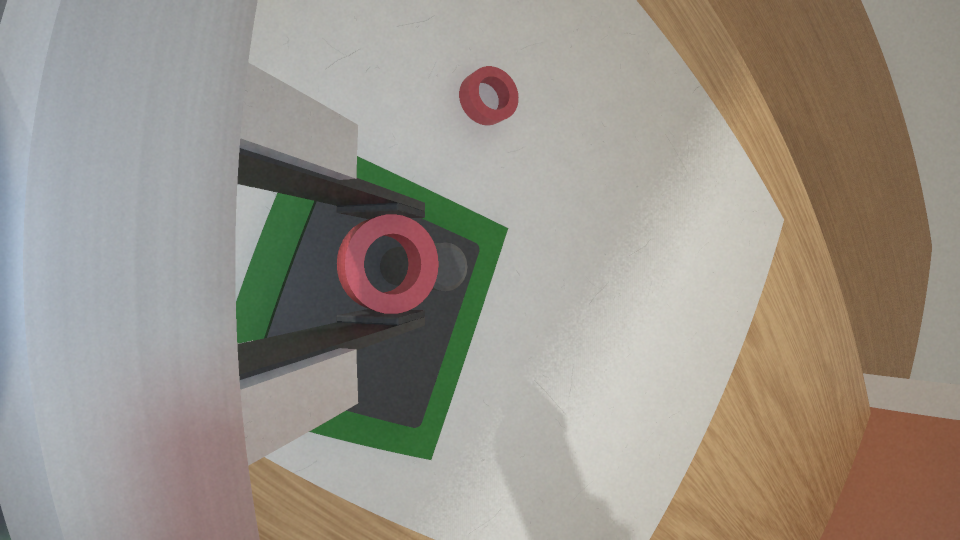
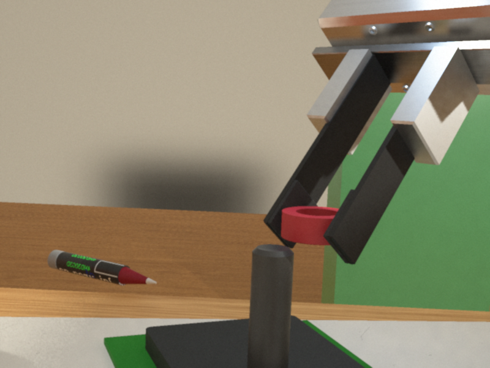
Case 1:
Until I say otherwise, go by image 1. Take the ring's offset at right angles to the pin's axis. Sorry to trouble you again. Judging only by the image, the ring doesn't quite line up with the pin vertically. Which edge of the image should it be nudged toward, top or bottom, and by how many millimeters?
Bottom, 0.9 mm

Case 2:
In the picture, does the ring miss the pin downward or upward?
It misses upward in the picture.

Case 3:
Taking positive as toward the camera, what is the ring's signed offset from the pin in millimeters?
+26.7 mm

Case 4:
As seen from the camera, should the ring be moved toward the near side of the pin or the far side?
far

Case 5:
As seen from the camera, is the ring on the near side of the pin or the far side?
near
